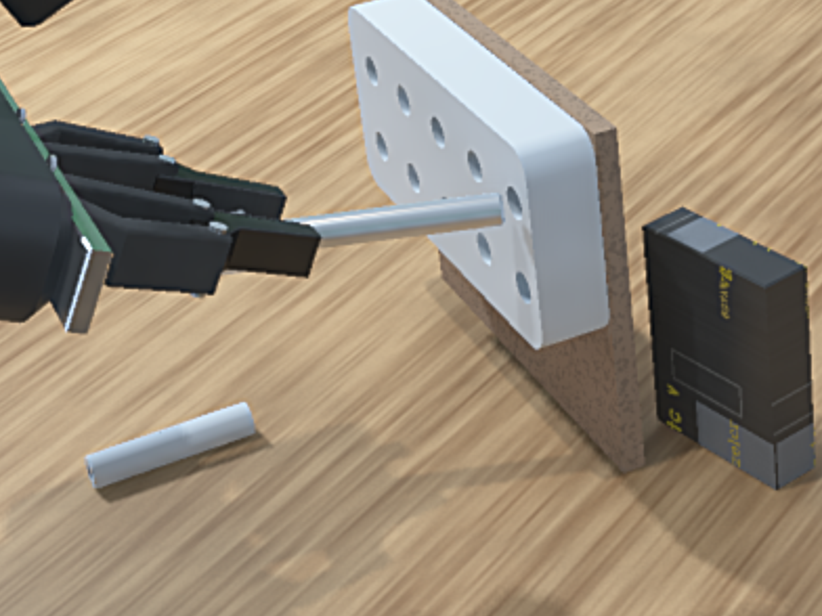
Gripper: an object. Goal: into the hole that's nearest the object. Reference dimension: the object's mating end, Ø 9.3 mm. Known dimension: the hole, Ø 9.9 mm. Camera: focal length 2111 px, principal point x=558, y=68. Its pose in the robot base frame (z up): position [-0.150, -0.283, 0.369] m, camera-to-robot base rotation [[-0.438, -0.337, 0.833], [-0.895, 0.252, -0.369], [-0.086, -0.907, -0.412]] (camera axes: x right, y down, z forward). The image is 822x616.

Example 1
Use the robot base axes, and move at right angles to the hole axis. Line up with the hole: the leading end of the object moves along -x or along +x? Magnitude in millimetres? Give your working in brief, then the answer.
Move down in the image ≈ -0.6 mm, along [-0.50, 0.00, -0.87]
Move farther from the camera ≈ 0.7 mm, along [0.87, 0.00, -0.50]
x: -0.6 × -0.5 + 0.7 × 0.87 = 0.9 mm
=> +x, 0.9 mm

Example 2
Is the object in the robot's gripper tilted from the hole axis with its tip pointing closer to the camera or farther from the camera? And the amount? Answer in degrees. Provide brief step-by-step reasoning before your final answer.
If it were straight, the object would be seen about 71° from end-on
It's seen about 89° from end-on
Its tail end leans 89 - 71 = 18° farther from the camera, so its tip points closer to the camera
=> closer, 18°

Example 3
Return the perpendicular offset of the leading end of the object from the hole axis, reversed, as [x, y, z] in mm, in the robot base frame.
[0.9, 0.0, 0.2]

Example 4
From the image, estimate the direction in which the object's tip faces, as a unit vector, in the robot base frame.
[-0.34, -0.94, 0.00]

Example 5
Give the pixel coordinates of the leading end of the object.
x=503, y=208

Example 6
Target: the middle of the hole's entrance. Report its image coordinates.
x=514, y=203

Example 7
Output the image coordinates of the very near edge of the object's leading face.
x=503, y=207

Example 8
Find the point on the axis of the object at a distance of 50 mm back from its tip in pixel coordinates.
x=324, y=231

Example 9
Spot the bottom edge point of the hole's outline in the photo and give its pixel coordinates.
x=519, y=220

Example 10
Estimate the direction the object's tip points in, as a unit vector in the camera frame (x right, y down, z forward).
[0.99, -0.12, 0.06]

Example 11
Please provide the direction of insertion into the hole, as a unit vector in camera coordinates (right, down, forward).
[0.89, -0.25, 0.37]

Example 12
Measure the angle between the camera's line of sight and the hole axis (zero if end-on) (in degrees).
71°

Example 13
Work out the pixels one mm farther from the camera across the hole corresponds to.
1.2

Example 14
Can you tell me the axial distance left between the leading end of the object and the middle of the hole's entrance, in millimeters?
3.8 mm

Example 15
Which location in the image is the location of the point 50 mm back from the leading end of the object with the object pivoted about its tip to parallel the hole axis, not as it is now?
x=335, y=259

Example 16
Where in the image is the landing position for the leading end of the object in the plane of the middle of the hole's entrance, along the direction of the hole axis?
x=515, y=204

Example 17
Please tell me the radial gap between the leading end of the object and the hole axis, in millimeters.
0.9 mm
